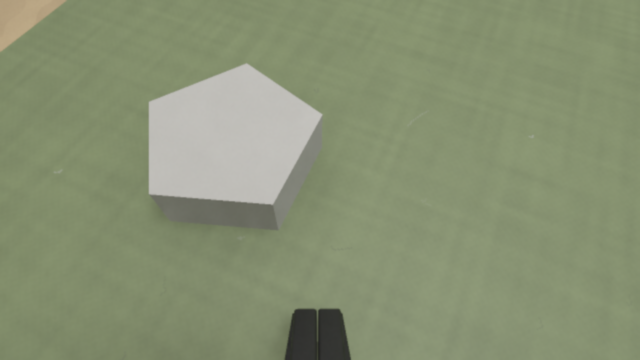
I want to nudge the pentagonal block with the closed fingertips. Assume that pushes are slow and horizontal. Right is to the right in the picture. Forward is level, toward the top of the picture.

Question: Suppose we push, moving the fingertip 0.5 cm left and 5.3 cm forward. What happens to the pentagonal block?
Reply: It slides, and turns counterclockwise by about 15° (seen from above).

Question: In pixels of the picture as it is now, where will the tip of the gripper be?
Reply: (302, 159)

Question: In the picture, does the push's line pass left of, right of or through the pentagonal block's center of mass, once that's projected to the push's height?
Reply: Right of it
